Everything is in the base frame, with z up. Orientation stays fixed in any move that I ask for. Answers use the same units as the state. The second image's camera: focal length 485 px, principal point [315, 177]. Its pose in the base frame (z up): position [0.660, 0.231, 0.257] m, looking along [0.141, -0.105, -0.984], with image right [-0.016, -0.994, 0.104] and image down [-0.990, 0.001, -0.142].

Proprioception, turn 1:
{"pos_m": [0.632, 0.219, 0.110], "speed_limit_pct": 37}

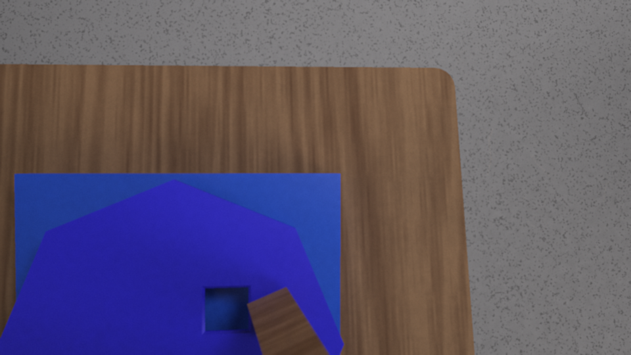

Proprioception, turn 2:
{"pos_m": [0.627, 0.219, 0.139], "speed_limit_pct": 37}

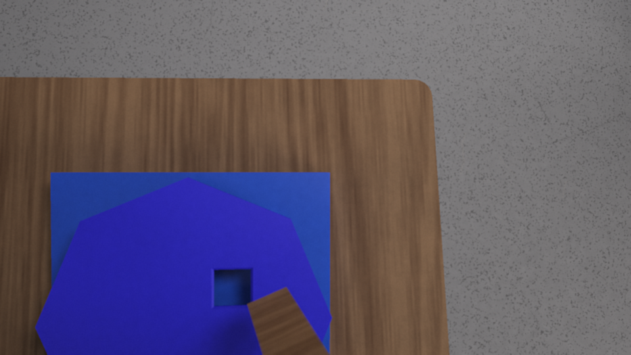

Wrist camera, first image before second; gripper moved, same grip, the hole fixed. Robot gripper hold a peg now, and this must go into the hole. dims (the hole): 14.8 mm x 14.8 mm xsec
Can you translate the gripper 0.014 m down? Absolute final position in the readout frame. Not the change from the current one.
[0.627, 0.219, 0.125]

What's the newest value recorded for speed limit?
37%

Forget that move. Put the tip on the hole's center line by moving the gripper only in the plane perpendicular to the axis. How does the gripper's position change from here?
[0.001, 0.016, 0.000]
